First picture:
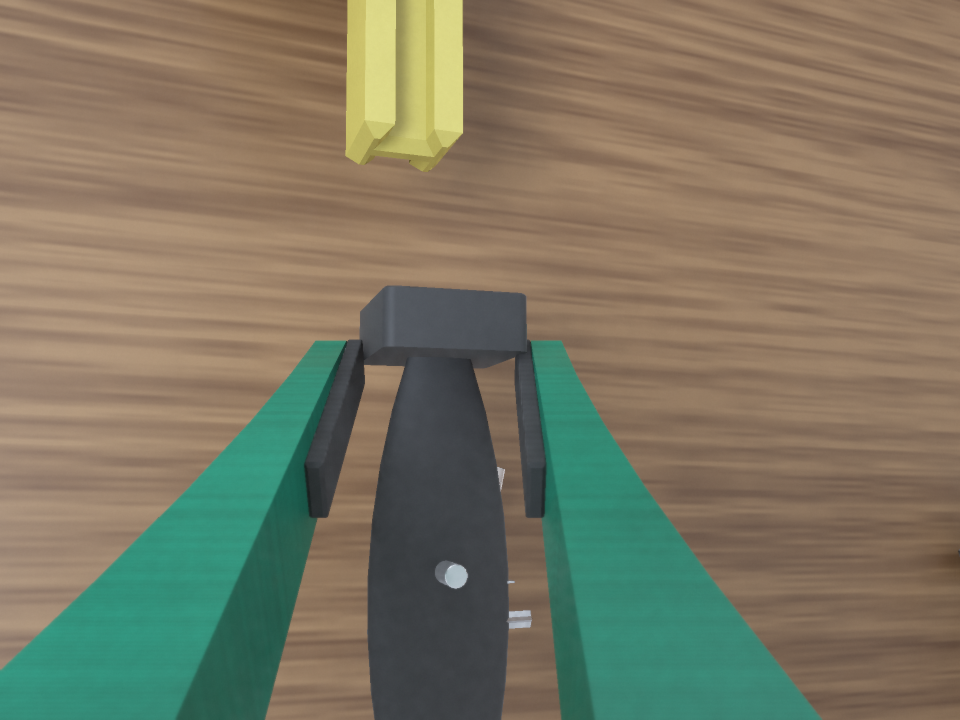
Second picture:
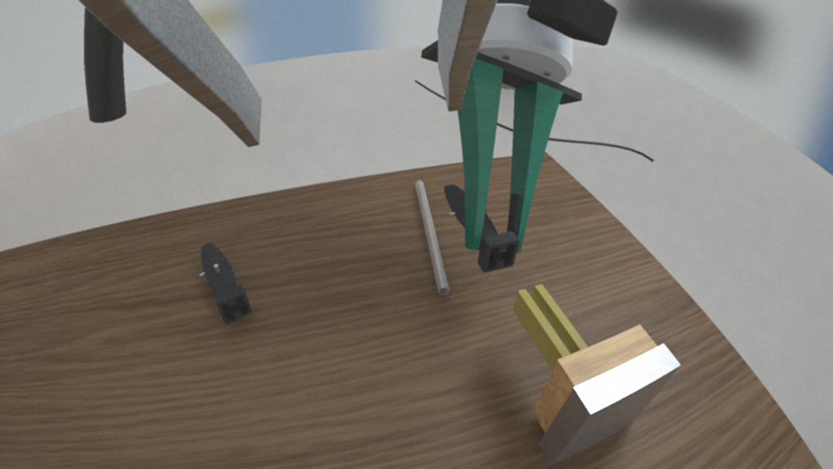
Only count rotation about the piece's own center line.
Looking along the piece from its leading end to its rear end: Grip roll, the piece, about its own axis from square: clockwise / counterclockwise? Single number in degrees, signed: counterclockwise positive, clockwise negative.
+18
